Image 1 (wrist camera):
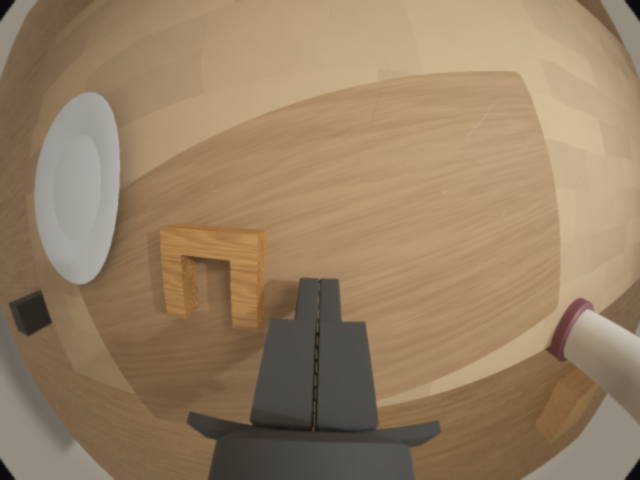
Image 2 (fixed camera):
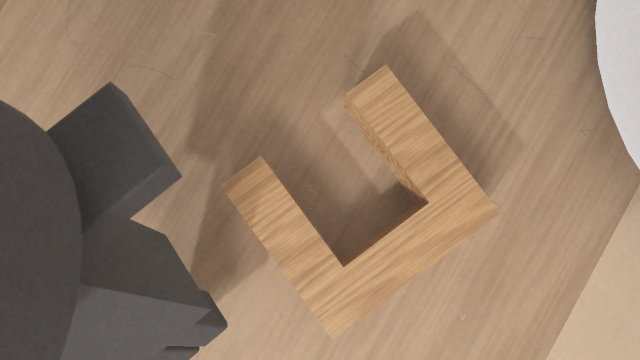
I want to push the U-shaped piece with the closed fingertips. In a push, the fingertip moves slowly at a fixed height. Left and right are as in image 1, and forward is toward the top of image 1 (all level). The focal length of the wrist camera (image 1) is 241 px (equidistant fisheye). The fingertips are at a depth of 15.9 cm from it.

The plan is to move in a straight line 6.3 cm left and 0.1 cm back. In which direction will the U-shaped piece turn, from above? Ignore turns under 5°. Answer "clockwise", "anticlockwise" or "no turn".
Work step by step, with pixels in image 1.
The push goes from [319, 287] to [230, 286].
In image 1, it goes mostly left.
The center of mass is at [211, 267].
The push's line passes below the center of mass.
Pushing left, below the center of mass, turns it clockwise.
Answer: clockwise
